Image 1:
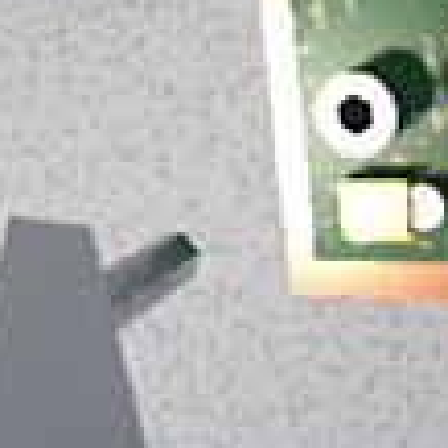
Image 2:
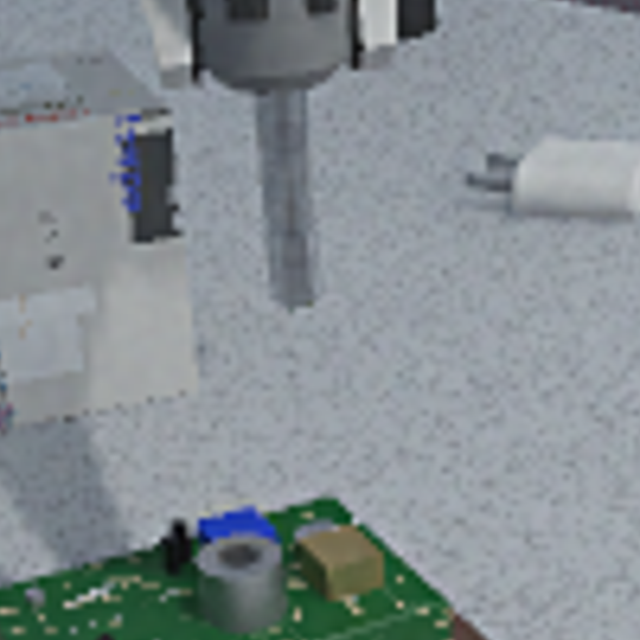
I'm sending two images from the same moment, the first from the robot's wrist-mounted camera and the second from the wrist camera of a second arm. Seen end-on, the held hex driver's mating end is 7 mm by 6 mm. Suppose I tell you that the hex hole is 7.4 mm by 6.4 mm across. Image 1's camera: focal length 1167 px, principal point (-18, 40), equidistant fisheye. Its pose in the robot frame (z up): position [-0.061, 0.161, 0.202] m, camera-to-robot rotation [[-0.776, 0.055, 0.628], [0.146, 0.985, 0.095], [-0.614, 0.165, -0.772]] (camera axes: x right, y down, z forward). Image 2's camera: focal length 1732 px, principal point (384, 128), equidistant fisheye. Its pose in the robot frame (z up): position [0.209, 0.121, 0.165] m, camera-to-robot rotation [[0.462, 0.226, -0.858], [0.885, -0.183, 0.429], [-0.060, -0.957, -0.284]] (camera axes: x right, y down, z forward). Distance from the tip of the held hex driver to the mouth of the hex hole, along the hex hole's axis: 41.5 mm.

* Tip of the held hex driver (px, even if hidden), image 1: (178, 254)
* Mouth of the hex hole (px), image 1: (355, 114)
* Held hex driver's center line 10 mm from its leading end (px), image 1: (140, 280)
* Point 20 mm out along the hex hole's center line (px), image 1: (305, 146)
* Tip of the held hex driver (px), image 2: (298, 301)
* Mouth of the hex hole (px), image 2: (238, 556)
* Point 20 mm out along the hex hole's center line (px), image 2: (225, 434)
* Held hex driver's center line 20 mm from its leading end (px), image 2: (285, 157)
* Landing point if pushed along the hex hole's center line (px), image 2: (321, 568)
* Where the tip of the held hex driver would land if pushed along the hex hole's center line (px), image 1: (304, 170)
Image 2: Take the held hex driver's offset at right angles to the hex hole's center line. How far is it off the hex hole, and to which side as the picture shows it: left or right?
12 mm to the right
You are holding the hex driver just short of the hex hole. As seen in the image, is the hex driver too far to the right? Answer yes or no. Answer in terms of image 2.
Yes
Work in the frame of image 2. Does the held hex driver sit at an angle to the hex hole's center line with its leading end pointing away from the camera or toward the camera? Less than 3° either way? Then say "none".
none
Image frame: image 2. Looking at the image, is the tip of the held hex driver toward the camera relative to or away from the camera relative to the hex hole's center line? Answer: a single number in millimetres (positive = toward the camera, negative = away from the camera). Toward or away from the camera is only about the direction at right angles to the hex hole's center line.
6
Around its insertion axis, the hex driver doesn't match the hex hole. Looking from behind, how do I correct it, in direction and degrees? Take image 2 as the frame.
Counter-clockwise by 19°
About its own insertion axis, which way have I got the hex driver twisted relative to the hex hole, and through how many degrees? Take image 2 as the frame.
Clockwise, through 19 degrees.
